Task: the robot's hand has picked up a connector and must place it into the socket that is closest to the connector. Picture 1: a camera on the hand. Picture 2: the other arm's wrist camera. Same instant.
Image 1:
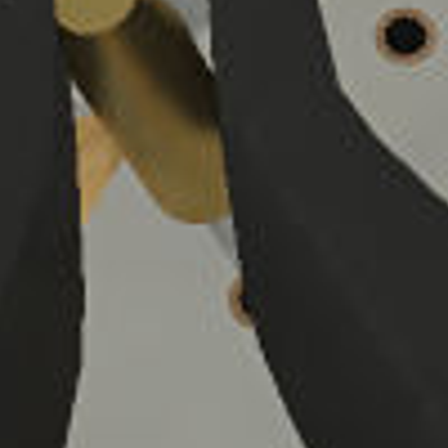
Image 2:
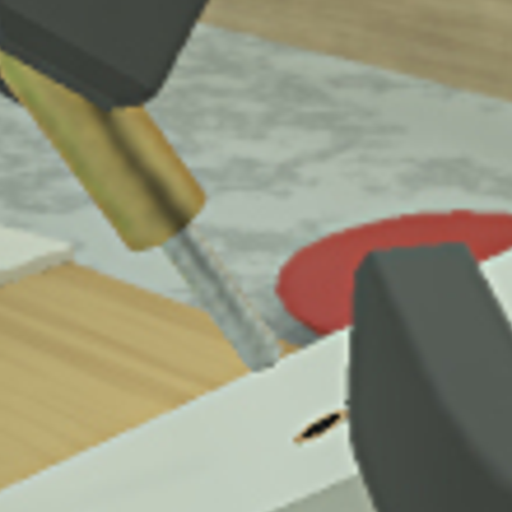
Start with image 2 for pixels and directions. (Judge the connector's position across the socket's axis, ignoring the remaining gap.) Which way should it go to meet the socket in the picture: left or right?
Right

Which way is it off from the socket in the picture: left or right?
Left

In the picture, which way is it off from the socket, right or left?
left

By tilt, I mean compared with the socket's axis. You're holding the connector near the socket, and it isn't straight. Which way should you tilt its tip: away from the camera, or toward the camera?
toward

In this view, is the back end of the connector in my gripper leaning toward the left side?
Yes
